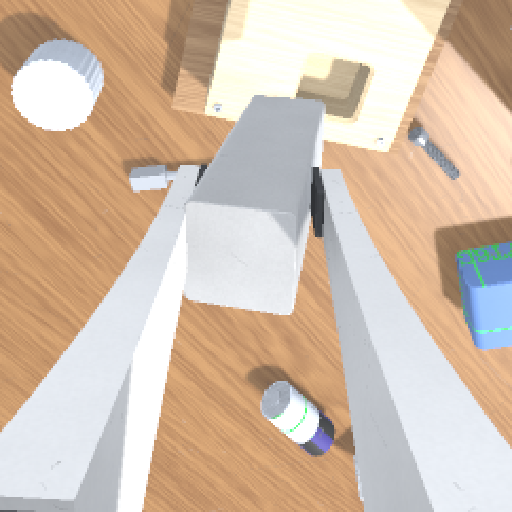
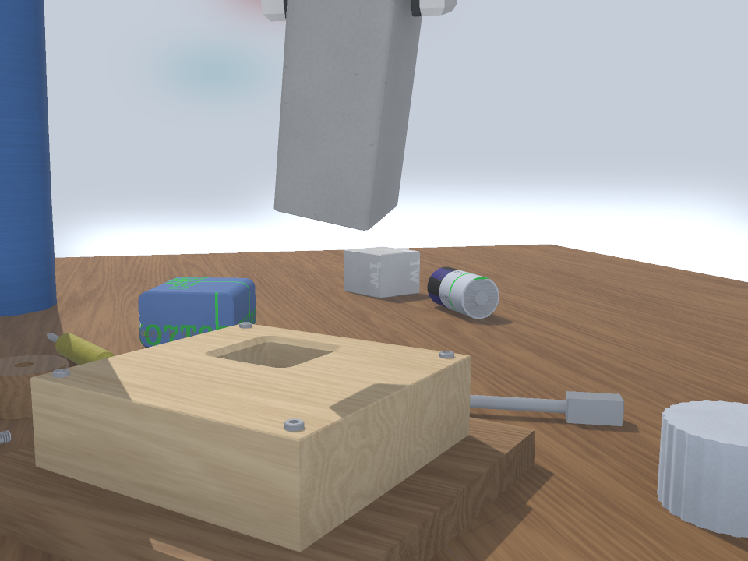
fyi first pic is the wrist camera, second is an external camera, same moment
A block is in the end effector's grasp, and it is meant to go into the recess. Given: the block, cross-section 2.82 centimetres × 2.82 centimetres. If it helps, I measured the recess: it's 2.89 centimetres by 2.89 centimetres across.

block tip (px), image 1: (286, 132)
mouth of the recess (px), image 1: (331, 88)
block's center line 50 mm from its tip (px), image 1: (265, 188)
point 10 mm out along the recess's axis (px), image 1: (334, 100)
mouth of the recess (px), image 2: (275, 350)
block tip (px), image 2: (337, 207)
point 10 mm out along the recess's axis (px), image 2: (274, 318)
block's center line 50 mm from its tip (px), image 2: (355, 24)
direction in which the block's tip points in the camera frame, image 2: [-0.11, 0.91, 0.39]
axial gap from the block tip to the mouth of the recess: 44.7 mm
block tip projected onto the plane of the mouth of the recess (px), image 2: (337, 360)
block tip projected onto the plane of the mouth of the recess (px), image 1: (281, 77)

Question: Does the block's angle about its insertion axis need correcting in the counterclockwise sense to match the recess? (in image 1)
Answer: No.

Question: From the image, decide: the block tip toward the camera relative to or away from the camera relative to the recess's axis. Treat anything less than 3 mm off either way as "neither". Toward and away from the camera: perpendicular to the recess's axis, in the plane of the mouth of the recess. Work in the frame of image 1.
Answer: toward

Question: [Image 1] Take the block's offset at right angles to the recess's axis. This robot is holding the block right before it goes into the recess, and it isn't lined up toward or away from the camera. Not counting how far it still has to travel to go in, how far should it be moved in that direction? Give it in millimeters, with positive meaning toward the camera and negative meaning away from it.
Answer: -9.5 mm

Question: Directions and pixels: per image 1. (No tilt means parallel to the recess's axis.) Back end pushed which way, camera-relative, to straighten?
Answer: Away from the camera.

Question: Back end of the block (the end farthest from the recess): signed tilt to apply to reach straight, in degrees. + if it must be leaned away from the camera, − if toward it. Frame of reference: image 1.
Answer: 14°

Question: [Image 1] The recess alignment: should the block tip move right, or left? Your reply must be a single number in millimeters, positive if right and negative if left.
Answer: 21.3

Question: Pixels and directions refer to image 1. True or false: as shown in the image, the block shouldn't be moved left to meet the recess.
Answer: True

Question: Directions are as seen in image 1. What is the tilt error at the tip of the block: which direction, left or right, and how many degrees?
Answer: Right, 8°

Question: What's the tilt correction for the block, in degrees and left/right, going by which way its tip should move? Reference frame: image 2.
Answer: 5° right

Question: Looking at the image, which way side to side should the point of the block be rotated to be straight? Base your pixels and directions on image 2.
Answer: Right
